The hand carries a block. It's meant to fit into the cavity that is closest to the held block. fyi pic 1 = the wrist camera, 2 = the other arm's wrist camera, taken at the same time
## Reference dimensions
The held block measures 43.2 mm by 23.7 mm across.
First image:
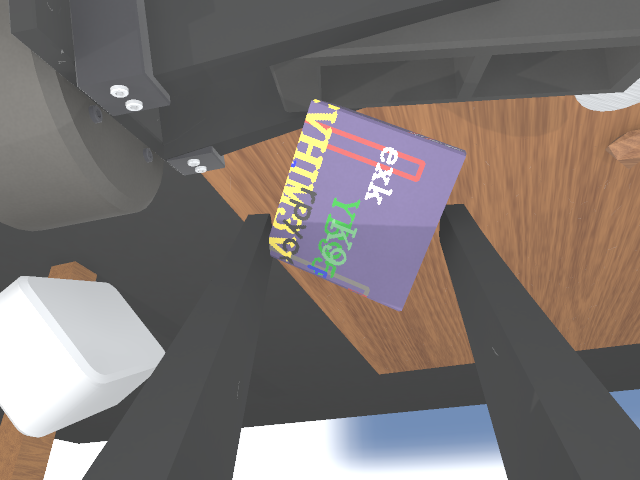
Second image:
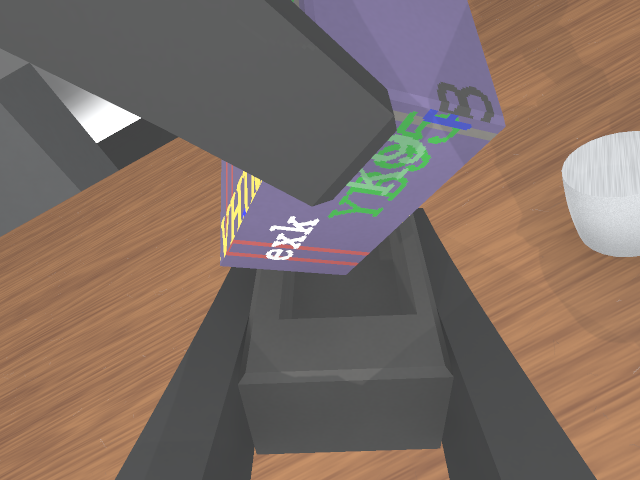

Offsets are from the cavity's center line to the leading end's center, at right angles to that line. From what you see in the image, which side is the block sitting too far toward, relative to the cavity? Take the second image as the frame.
The left

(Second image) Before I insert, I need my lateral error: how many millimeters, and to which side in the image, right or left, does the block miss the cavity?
12.6 mm, left

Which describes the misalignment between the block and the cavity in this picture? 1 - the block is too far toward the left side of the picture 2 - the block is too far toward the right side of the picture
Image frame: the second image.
1

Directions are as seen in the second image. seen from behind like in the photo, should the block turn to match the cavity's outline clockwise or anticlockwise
clockwise

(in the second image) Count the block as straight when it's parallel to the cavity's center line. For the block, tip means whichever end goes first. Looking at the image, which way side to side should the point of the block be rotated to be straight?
Right

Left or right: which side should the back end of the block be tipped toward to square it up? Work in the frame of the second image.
Left

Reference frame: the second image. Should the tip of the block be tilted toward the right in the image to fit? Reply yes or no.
yes

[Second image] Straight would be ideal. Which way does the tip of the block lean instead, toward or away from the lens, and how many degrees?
Away from the lens, 25.7°

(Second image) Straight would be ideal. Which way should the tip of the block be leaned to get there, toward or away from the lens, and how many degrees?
Toward the lens, 25.7°

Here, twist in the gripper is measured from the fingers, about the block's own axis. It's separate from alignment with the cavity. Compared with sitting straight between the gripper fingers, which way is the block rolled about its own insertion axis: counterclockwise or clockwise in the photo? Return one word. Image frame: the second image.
counterclockwise
